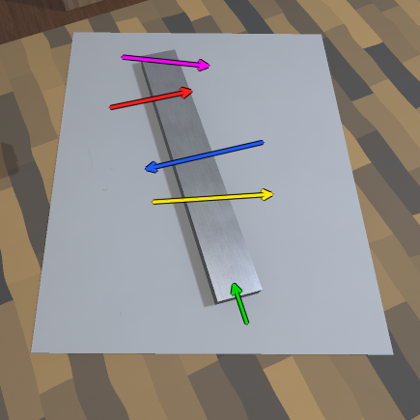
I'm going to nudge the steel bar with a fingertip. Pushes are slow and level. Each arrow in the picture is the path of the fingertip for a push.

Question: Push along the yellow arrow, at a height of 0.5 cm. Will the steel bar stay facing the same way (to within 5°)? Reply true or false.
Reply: false
